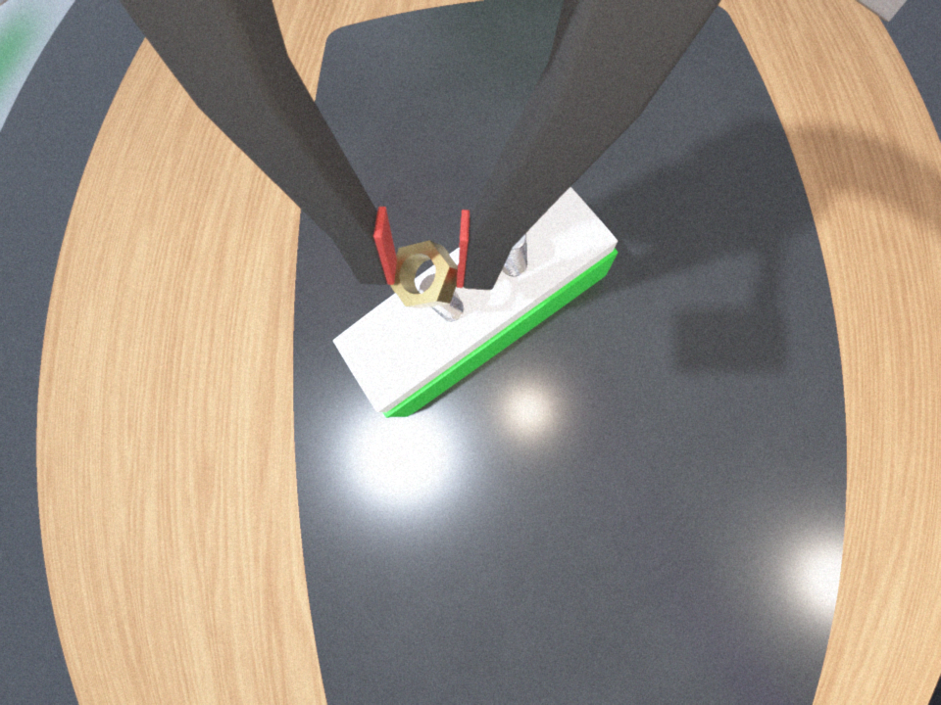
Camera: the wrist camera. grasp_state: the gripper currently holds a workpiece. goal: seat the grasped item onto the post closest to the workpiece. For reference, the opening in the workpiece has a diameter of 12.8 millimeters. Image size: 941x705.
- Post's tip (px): [434, 288]
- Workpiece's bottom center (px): [431, 277]
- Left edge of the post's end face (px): [418, 289]
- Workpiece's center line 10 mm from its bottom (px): [417, 273]
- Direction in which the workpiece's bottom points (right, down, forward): [0.38, -0.02, 0.93]
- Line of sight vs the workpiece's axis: 28 deg
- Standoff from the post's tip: 12 mm
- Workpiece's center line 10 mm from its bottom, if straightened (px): [424, 268]
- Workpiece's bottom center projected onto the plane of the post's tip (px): [439, 287]

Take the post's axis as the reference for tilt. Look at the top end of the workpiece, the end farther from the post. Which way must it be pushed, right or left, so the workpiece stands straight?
Right

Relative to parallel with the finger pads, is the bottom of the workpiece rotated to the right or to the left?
Right

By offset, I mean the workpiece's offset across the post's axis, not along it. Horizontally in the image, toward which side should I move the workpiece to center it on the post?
The left.

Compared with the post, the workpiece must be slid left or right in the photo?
Left

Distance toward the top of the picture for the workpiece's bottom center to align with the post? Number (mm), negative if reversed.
0

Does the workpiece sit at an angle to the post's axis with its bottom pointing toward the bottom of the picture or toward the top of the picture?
Up

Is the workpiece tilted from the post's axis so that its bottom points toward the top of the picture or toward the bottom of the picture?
Up
